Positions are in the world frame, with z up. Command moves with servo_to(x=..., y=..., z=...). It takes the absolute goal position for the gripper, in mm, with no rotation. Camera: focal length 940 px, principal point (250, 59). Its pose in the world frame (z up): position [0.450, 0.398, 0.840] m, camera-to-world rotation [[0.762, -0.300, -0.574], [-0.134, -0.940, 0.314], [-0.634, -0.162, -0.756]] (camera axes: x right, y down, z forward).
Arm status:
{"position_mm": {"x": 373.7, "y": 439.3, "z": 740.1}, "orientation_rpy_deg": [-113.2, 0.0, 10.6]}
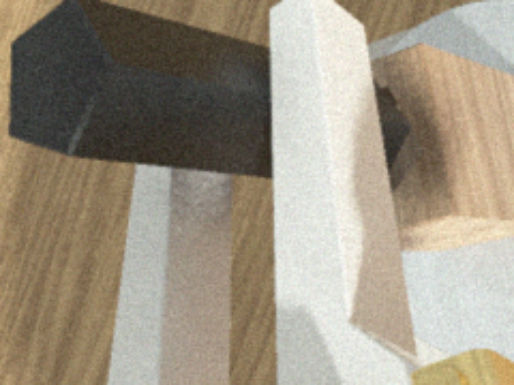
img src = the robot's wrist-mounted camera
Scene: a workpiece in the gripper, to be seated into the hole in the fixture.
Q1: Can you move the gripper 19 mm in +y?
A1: servo_to(x=373.7, y=458.3, z=740.1)

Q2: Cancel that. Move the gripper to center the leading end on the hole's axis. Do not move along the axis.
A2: servo_to(x=369.4, y=438.9, z=740.1)
